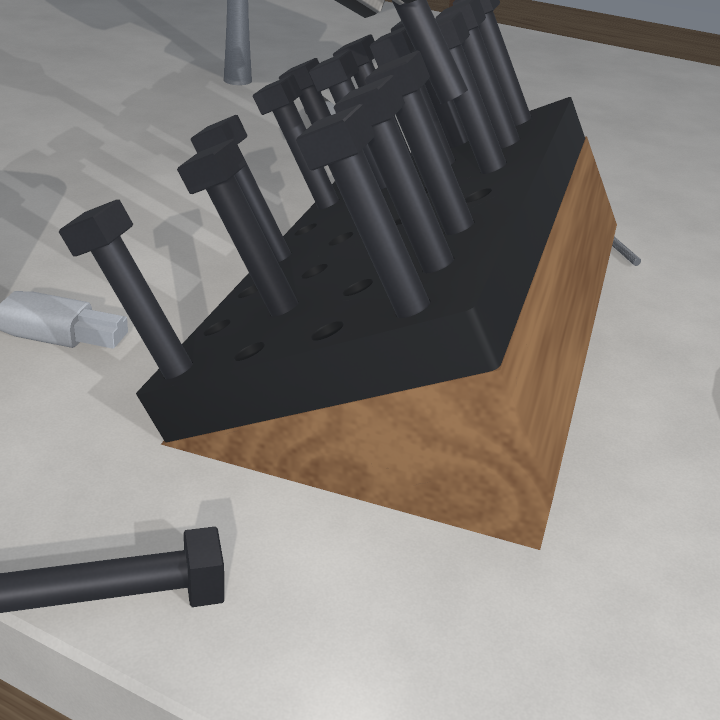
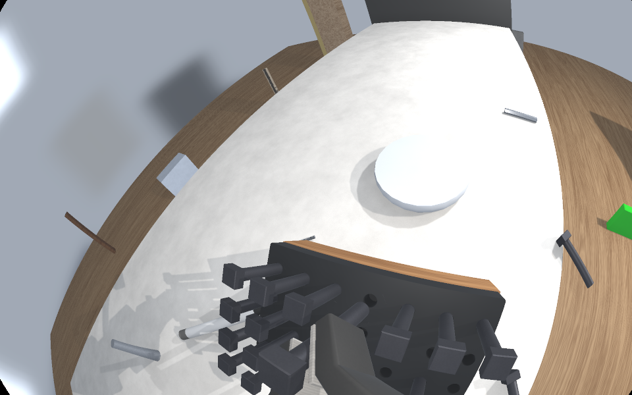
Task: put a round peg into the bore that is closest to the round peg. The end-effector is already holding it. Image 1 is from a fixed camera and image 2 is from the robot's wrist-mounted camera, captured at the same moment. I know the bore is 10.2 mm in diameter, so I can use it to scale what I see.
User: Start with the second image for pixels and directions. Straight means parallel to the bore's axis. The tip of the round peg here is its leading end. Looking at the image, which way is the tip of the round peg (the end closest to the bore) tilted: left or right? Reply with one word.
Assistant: right

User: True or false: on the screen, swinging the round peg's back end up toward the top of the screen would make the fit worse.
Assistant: False

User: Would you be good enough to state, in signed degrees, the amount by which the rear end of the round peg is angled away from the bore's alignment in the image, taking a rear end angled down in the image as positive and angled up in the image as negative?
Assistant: +4°

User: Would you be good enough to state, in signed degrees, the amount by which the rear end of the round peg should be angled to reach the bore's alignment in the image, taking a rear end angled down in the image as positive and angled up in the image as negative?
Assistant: -4°

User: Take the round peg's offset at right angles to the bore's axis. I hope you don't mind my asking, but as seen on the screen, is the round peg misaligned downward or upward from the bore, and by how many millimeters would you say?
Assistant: Upward, 5 mm

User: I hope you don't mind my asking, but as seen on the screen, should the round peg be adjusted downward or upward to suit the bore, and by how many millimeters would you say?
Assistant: Downward, 5 mm

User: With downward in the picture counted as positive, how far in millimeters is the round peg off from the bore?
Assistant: -5 mm

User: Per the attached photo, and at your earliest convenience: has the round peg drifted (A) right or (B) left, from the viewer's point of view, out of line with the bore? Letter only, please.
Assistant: A

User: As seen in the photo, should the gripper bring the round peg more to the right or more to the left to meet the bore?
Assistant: It should bring it more to the left.

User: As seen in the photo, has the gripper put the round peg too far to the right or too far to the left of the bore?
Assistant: It has put it too far to the right.
